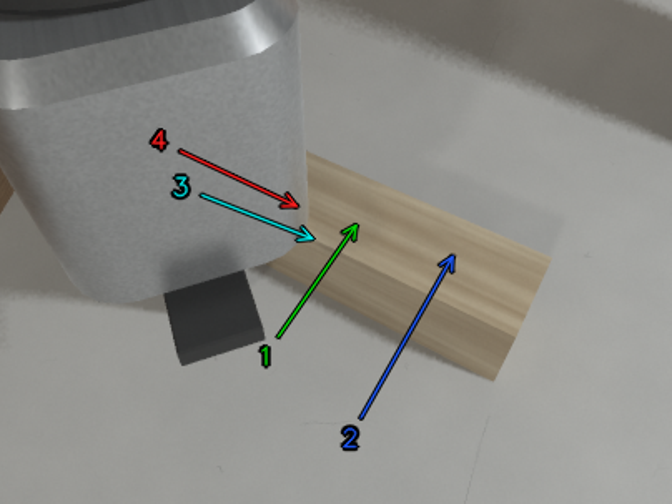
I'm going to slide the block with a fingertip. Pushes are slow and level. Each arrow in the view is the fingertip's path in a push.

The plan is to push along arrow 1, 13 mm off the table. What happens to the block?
It slides, and turns clockwise by about 35° (seen from above).
